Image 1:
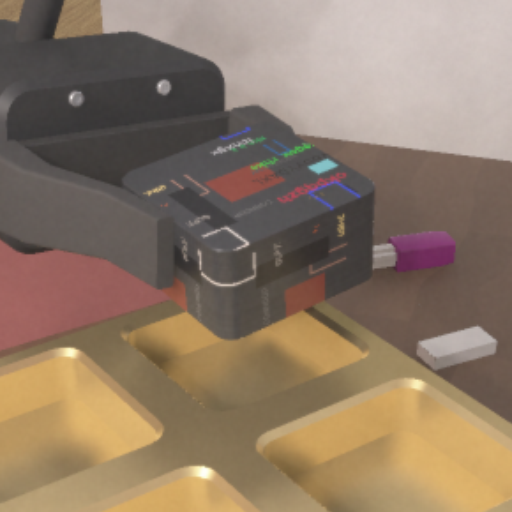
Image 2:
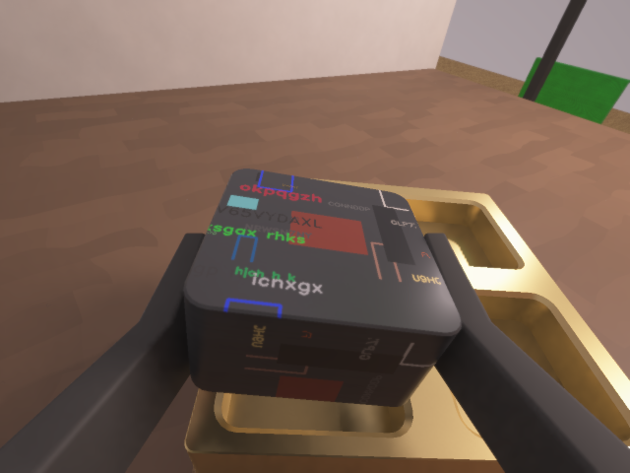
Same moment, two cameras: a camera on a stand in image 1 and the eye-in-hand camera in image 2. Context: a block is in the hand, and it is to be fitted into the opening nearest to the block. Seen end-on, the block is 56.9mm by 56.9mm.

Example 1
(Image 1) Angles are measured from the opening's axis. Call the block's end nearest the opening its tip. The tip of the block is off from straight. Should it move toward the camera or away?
toward

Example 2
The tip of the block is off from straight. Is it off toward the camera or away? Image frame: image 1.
away

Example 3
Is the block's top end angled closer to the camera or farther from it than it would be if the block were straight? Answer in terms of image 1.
It's angled closer to the camera.

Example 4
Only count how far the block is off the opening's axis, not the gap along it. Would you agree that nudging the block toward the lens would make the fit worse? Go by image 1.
No

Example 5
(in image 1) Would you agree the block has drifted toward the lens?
No

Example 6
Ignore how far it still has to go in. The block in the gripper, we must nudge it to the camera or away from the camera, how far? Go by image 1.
To the camera, 6 mm.

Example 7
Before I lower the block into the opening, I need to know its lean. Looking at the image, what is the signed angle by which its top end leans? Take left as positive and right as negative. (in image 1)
2°

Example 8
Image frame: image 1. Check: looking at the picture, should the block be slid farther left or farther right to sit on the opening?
Farther left
